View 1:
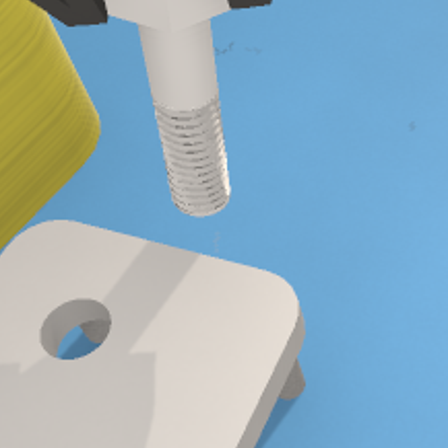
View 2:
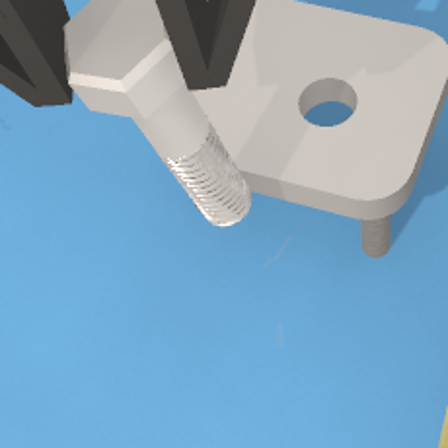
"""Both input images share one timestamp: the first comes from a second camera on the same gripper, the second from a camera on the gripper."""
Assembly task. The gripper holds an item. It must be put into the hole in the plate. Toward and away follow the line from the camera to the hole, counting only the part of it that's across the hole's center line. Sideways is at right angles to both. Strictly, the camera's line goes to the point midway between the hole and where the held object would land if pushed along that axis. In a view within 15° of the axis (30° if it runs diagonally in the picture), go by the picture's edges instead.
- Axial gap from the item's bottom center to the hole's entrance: 2.2 mm
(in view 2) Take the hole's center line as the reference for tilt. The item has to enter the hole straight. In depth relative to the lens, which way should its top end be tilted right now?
Away from the lens
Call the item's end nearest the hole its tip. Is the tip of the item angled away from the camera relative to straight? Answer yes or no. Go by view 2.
yes
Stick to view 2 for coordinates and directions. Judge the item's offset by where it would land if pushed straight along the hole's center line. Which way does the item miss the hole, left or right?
left
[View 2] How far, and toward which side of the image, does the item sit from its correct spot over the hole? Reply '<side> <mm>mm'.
left 18.1mm
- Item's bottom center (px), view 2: [227, 203]
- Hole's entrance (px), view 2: [327, 102]
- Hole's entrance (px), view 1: [75, 328]
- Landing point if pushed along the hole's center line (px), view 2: [230, 212]
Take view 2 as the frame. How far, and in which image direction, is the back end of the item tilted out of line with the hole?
9.1° to the left
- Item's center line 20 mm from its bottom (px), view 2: [172, 120]
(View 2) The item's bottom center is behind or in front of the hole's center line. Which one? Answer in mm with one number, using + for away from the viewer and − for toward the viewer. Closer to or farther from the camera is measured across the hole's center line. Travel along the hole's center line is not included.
-16.2
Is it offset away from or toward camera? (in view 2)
Toward
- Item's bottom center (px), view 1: [201, 197]
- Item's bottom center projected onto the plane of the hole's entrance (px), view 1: [205, 207]
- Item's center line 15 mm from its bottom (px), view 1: [187, 107]
